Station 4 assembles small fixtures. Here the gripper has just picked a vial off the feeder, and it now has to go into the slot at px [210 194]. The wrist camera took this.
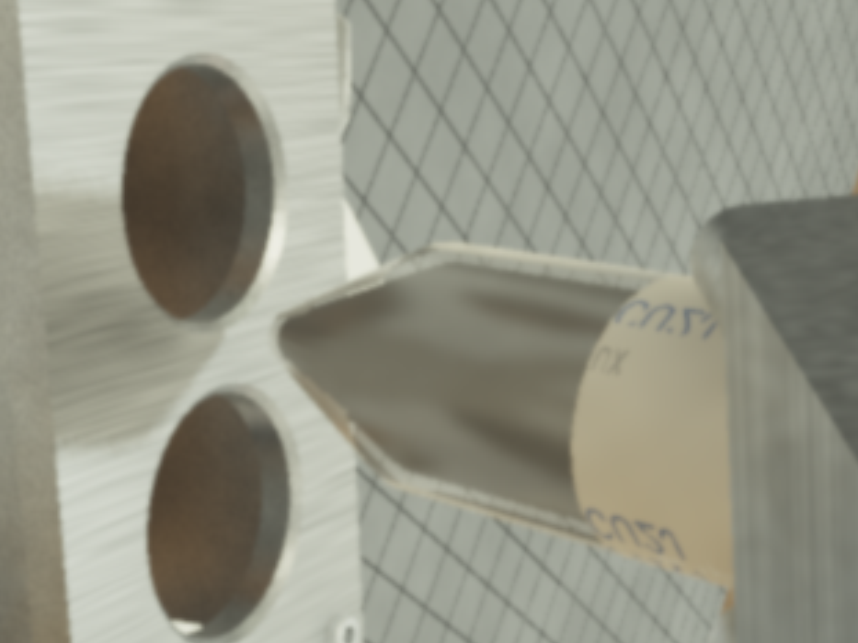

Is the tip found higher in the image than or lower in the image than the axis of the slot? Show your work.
Tip at (291,336), slot at (210,194)
Gap along the axis ≈ 7.9 mm
Pushed straight in, it lands at (227,332)
Its miss has a component of 136.6 px down in the image
Scale that way ≈ 9.79 px/mm
Offset = 136.6 / 9.79 = 14.0 mm
Answer: Lower

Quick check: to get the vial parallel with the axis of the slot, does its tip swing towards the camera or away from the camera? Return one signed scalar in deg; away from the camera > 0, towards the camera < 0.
-16

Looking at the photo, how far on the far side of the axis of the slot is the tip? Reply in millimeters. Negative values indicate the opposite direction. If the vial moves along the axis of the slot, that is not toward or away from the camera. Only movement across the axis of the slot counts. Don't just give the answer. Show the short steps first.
Tip at (291,336), slot at (210,194)
Gap along the axis ≈ 7.9 mm
Pushed straight in, it lands at (227,332)
Its miss has a component of 21.5 px away from the camera
Scale that way ≈ 5.75 px/mm
Offset = 21.5 / 5.75 = 3.7 mm
Answer: 3.7

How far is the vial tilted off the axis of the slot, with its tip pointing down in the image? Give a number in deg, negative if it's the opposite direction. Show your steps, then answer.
Tip at (291,336)
50 mm back along its center line: (688,423)
If it were straight, that would be at (769,366)
The difference has a component of 52.7 px down in the image
At about 11.86 px/mm, that's 52.7 / 11.86 = 4.4 mm
Its rear end leans asin(4.4 / 50) = 5° that way, so its tip points up in the image
Answer: -5
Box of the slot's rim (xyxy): [128, 63, 282, 324]
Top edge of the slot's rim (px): (213,63)
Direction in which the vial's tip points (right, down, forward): [-0.69, -0.18, 0.70]
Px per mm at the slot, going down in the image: 10.0
